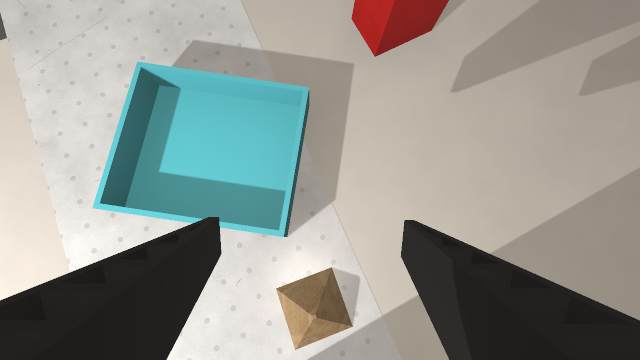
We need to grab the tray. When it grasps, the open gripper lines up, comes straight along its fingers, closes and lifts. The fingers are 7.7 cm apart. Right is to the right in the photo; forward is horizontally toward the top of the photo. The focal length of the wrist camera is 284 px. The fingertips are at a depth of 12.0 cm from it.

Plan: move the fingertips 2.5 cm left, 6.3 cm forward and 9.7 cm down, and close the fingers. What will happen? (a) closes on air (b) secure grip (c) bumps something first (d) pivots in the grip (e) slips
b

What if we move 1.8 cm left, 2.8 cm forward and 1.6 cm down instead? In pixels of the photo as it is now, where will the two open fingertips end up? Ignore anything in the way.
(197, 177) and (354, 180)

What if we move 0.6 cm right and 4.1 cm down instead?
(253, 235) and (389, 237)

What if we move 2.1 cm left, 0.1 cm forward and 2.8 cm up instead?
(127, 231) and (364, 234)

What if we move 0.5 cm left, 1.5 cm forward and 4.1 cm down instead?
(237, 208) and (370, 210)

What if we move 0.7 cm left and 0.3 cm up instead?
(200, 235) and (387, 238)

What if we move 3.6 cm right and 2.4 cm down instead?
(306, 235) and (457, 238)

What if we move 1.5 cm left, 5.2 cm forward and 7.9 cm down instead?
(238, 163) and (344, 165)

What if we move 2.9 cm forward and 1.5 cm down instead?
(233, 176) and (390, 179)
